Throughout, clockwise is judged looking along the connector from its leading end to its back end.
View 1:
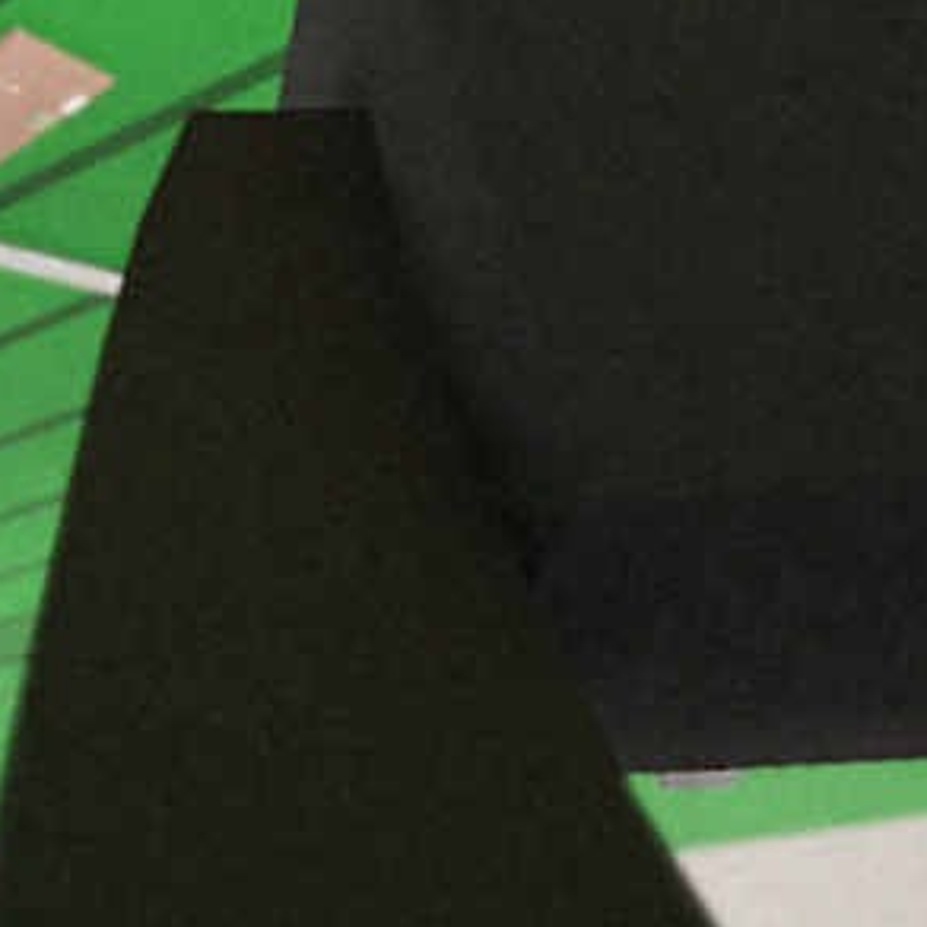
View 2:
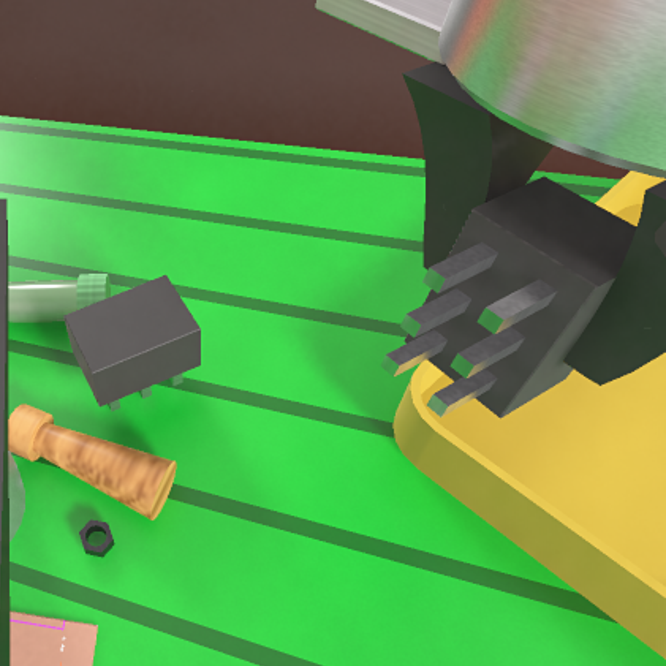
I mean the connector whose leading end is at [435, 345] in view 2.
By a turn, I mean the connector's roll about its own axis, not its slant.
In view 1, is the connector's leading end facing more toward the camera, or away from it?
Away
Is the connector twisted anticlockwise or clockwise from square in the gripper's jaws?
Clockwise
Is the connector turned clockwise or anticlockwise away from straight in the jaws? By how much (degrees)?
Clockwise, 2°
